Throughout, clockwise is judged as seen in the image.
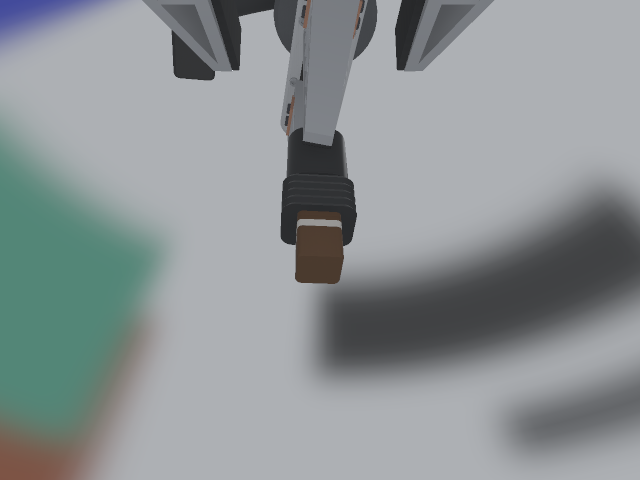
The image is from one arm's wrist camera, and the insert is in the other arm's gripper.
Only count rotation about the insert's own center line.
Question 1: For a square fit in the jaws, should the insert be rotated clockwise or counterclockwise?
Clockwise
